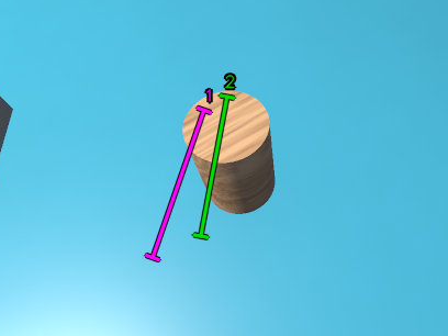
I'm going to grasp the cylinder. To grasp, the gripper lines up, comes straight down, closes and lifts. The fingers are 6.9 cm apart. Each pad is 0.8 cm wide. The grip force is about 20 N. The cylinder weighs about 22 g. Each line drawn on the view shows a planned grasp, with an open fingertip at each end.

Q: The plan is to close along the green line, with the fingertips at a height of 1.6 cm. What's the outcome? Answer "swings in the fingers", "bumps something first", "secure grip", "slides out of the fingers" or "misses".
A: secure grip
